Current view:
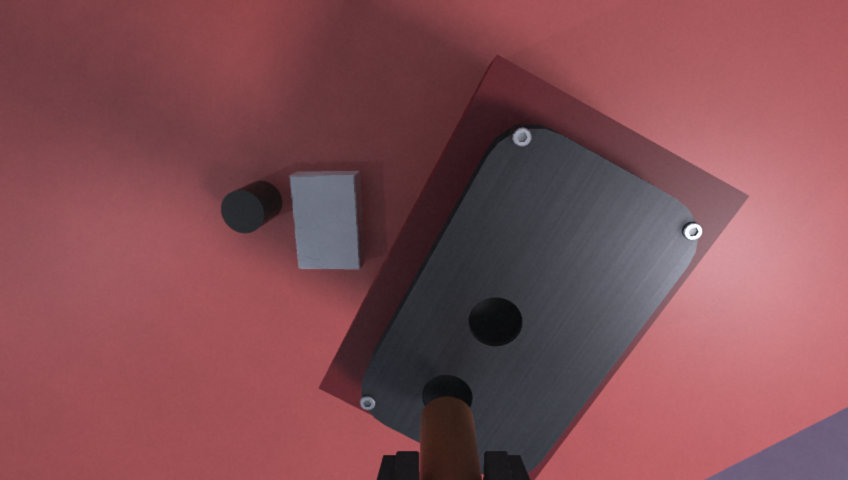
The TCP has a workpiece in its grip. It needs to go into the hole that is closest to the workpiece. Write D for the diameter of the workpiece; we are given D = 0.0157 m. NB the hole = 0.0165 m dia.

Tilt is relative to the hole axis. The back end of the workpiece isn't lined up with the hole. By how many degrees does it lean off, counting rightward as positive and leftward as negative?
+5.3°
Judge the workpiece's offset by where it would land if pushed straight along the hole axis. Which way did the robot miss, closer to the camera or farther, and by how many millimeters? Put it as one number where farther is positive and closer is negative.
-2 mm
